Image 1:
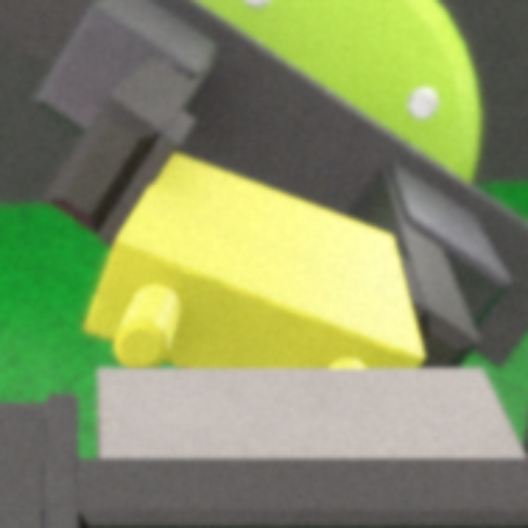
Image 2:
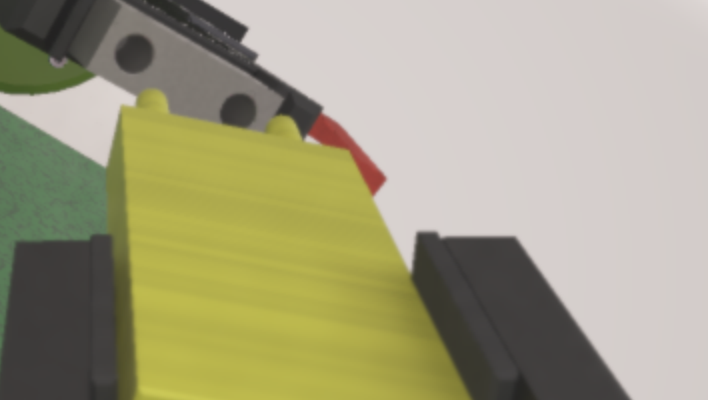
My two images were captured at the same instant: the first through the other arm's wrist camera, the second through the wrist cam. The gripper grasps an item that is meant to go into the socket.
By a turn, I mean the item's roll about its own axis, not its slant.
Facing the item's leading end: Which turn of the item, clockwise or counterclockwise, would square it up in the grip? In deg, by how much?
13° clockwise
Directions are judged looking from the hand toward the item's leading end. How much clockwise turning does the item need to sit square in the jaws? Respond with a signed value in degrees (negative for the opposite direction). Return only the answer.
-13
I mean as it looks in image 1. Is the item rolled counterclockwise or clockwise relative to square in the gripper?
Counterclockwise
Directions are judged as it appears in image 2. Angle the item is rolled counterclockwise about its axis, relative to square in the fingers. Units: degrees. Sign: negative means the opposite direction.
-13
